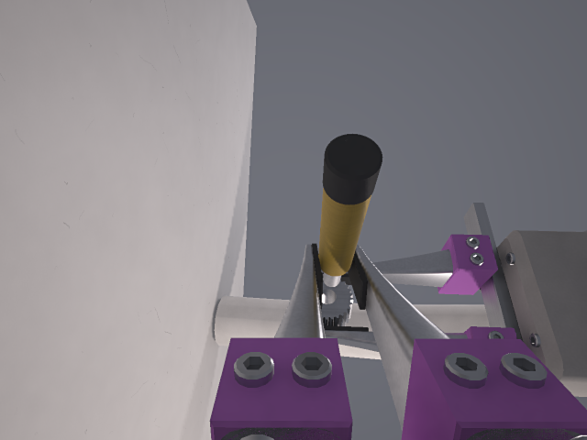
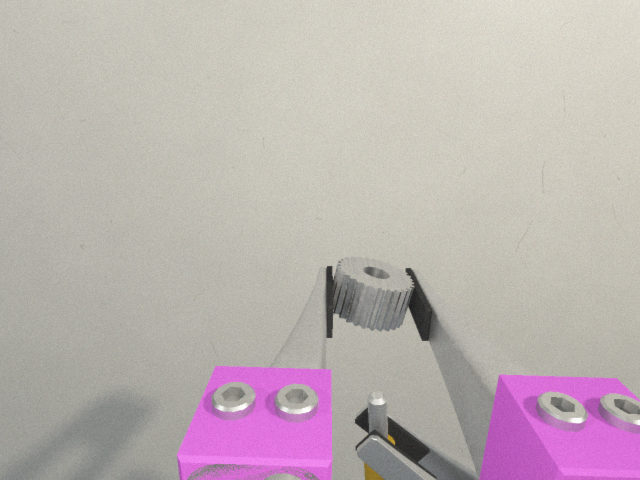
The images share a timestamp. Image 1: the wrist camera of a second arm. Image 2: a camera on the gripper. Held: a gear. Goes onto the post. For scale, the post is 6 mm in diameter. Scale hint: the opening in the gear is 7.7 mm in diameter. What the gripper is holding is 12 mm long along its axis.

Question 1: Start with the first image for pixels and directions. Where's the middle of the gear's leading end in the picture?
(327, 296)
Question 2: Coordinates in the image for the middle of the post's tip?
(331, 280)
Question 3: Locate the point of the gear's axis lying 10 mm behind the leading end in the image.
(326, 308)
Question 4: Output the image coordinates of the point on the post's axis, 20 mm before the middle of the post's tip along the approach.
(328, 295)
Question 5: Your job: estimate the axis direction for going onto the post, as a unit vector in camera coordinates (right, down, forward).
[-0.03, -0.46, -0.89]
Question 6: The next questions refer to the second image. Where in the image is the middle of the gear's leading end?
(365, 309)
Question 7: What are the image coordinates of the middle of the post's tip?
(377, 395)
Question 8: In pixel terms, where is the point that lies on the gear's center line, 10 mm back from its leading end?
(374, 278)
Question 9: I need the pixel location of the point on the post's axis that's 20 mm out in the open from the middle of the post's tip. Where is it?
(375, 339)
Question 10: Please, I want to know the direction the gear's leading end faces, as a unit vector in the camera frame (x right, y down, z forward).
[-0.22, 0.92, 0.31]
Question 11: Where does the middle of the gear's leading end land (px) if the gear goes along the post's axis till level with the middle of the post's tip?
(369, 395)
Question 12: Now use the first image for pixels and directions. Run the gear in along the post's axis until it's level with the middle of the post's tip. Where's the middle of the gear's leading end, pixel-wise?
(331, 273)
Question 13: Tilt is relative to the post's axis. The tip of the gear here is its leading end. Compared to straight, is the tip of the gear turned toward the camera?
No
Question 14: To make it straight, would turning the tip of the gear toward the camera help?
Yes
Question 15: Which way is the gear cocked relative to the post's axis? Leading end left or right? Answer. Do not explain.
left
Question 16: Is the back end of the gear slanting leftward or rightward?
It slants rightward.
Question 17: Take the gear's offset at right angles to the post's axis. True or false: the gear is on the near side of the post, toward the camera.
False
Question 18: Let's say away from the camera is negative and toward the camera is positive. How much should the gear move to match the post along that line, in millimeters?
+2 mm
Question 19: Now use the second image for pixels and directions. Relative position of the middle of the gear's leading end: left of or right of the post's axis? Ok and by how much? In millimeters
left, 2 mm
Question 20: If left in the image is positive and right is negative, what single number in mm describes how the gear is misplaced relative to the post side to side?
+2 mm
